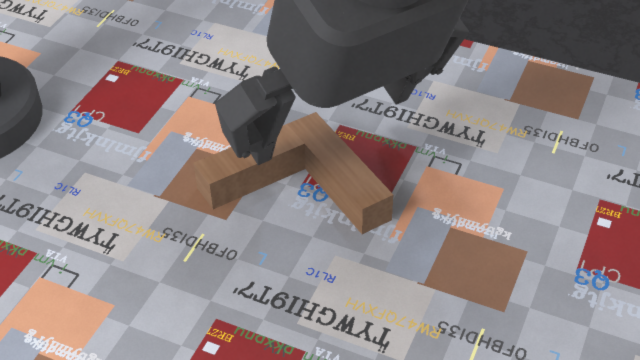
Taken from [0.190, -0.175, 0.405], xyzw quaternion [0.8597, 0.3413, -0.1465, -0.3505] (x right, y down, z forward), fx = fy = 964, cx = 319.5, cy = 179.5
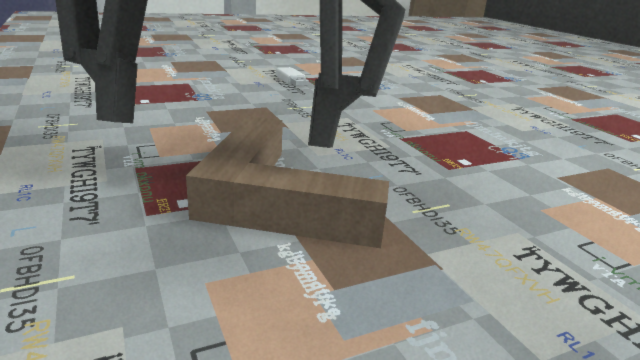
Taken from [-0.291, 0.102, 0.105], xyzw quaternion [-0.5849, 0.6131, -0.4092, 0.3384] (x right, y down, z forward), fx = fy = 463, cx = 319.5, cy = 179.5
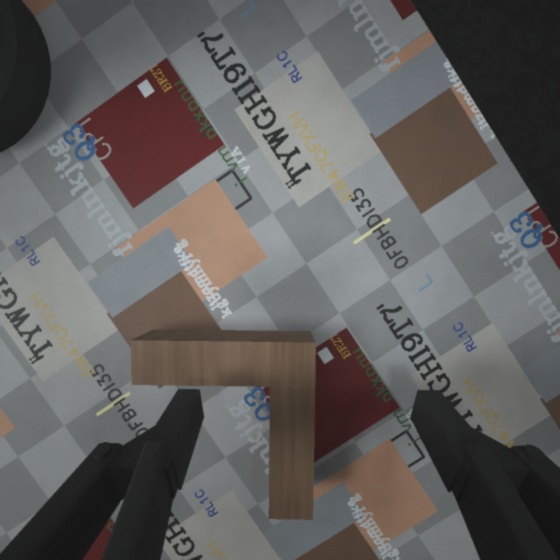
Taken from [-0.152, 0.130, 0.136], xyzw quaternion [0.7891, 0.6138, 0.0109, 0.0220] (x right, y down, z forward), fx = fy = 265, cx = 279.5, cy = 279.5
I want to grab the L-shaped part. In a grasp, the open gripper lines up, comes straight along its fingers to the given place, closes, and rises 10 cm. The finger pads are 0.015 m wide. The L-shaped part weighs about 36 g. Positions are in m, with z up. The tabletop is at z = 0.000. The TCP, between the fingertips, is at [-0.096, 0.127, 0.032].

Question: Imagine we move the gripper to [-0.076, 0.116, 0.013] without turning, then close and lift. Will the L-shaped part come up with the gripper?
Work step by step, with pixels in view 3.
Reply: Open fingertips: [204, 429] and [381, 430]
Their height above the table: 0.013 m
Way in: clear.
The fingers overlap it by 0.011 m from their tips.
Width at the pads: 0.019 m
Once gripped, the pads press on it head-on.
Weight: about 36 g
Center of mass: [255, 391]
The pads can hold that.
Answer: Yes.

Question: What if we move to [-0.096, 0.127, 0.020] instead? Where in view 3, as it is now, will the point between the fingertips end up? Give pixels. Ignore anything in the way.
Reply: [304, 391]
